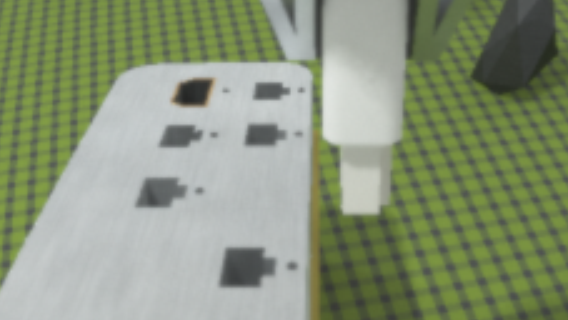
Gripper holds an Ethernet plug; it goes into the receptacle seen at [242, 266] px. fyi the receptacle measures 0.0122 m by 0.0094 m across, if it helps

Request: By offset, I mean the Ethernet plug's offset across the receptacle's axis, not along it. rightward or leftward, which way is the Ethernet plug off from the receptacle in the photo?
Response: rightward
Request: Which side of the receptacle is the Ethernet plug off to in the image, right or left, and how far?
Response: Right, 21 mm
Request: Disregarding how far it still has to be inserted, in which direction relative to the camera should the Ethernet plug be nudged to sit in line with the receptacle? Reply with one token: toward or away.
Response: toward
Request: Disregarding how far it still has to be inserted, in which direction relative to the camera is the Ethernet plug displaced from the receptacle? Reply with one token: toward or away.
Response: away
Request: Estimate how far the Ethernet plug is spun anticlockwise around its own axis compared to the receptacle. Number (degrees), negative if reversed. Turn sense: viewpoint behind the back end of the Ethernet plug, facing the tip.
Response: 0.0
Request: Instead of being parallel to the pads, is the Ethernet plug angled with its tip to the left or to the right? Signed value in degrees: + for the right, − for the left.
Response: -0.1
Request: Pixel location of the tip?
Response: (359, 199)
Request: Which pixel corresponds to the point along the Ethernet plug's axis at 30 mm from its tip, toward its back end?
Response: (363, 47)
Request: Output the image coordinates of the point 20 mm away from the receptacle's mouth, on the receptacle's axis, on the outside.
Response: (236, 163)
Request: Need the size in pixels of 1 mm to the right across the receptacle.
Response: 5.8
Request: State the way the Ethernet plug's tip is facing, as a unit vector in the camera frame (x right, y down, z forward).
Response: [0.00, 0.84, 0.54]
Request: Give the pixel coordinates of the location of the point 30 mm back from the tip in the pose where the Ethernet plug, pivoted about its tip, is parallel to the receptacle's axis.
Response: (362, 47)
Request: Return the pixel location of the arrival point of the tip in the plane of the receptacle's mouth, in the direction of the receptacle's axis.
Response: (358, 215)
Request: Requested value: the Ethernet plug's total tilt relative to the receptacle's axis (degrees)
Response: 0.0 deg
